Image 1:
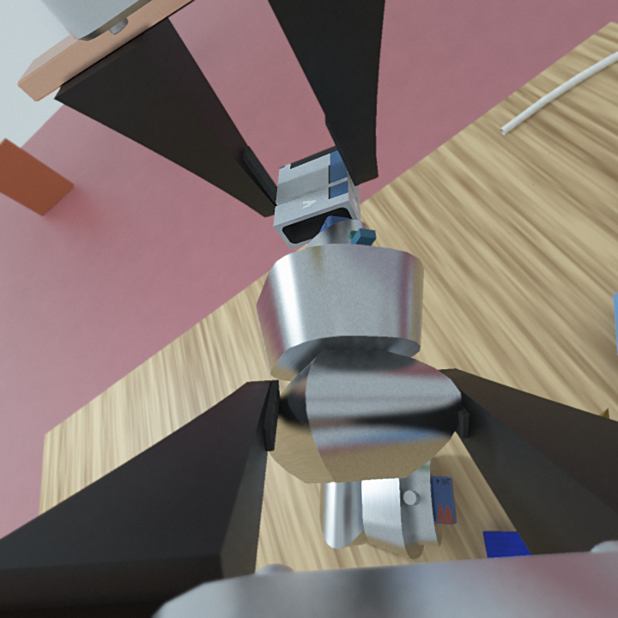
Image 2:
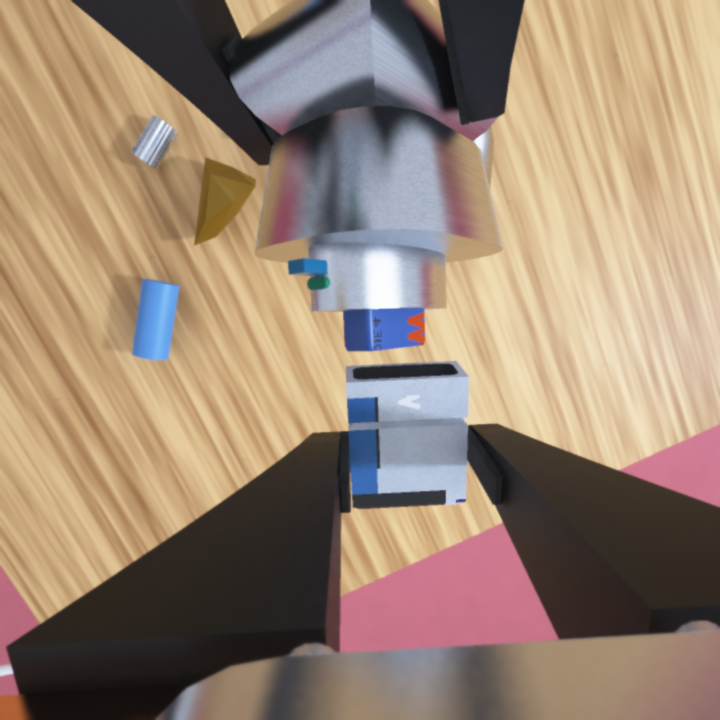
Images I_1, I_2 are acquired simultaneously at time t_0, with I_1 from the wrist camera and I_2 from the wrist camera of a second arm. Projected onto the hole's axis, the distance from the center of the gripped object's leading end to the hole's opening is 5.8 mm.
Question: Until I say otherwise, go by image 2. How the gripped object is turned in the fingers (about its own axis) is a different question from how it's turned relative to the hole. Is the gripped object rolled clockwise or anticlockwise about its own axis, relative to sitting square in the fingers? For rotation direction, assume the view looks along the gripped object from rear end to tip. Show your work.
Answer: Across its tip, its midline runs from [374, 347] to [400, 347]
Square in the fingers, that would run from [372, 348] to [402, 347]
So it's rolled about 17° clockwise
=> Clockwise

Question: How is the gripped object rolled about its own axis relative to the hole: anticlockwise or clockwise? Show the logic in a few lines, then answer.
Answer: Across its tip, its midline runs from [374, 347] to [400, 347]
Matched to the hole, that would run from [386, 347] to [388, 348]
So it's rolled about 49° anticlockwise
=> Anticlockwise

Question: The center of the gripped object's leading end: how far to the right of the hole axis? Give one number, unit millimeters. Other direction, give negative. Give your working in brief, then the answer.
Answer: Tip at [387, 347], hole at [404, 371]
Gap along the axis ≈ 5.8 mm
Pushed straight in, it lands at [387, 370]
Its miss has a component of 16.3 px to the left
Scale that way ≈ 4.14 px/mm
Offset = 16.3 / 4.14 = 3.9 mm
=> -3.9

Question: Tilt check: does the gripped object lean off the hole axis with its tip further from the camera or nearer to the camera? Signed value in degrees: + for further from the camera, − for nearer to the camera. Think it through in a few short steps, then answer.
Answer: If it were straight, the gripped object would be seen about 75° from end-on
It's seen about 87° from end-on
Its rear end leans 87 - 75 = 12° further from the camera, so its tip points nearer to the camera
=> -12

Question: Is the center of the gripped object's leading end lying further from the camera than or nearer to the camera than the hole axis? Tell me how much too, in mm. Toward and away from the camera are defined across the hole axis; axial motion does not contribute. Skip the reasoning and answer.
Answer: Further, 0.4 mm

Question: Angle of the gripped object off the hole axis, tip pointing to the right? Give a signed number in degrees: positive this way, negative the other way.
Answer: 1

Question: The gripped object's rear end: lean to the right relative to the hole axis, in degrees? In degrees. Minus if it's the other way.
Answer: -1
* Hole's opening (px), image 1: [317, 226]
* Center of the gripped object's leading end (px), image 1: [328, 236]
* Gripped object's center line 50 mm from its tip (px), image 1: [342, 381]
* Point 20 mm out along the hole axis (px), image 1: [316, 270]
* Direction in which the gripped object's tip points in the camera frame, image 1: [-0.06, -0.92, 0.40]
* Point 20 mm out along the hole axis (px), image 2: [403, 287]
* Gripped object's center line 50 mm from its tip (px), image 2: [379, 130]
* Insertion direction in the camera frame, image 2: [0.04, 0.96, 0.28]
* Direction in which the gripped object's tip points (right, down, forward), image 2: [0.04, 1.00, 0.08]
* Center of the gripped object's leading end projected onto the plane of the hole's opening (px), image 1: [328, 224]
